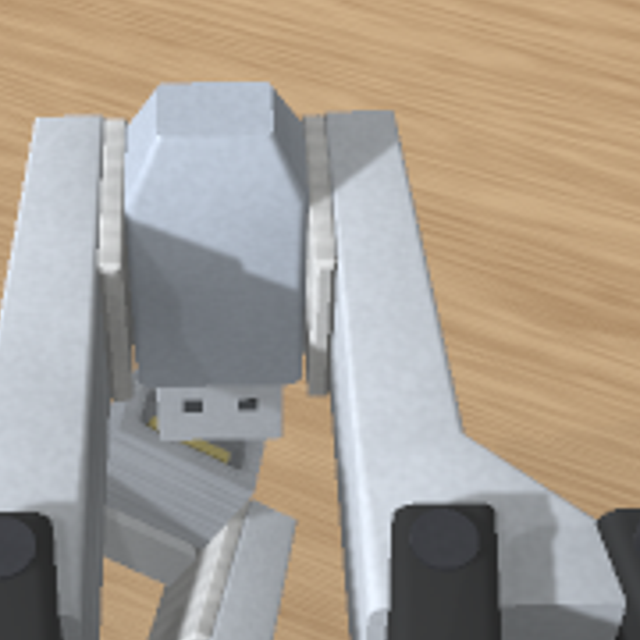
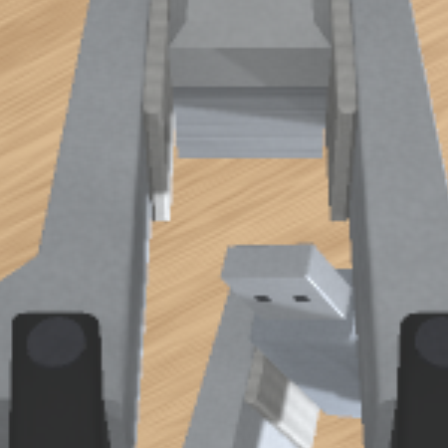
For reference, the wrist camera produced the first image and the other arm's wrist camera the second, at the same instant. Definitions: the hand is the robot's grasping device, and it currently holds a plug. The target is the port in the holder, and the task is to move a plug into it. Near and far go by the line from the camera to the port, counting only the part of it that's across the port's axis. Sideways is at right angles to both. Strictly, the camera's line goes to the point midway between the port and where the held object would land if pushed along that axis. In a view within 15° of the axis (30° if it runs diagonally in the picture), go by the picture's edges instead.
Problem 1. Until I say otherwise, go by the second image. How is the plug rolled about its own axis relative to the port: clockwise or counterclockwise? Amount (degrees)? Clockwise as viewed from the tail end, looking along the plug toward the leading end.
counterclockwise, 13°
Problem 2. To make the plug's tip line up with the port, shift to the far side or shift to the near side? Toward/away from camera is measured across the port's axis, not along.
far side
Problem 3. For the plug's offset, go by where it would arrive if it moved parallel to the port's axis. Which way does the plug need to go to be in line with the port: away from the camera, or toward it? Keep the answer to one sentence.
It needs to go away from the camera.
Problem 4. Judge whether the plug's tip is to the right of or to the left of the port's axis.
right
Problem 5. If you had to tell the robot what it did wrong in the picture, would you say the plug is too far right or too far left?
I'd say it's too far right.
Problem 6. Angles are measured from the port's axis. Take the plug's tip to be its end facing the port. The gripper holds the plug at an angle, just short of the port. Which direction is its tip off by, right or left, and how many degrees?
Left, 26 degrees
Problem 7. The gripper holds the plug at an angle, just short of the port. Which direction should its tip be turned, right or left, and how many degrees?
Right, 26 degrees
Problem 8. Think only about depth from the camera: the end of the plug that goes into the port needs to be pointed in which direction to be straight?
Toward the camera
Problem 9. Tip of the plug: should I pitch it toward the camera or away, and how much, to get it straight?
Toward, 4°
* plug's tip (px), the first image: (220, 422)
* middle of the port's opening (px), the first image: (195, 429)
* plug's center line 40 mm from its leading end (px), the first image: (215, 126)
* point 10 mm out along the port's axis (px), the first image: (235, 379)
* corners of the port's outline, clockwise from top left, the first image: (149, 387), (250, 435), (242, 471), (138, 422)
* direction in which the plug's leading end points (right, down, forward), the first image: [0.01, 0.71, 0.70]
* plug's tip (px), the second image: (265, 260)
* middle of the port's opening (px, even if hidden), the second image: (250, 125)
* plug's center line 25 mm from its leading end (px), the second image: (346, 347)
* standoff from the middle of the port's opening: 14.6 mm
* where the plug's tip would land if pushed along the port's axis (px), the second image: (266, 202)
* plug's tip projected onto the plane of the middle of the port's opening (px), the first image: (160, 495)
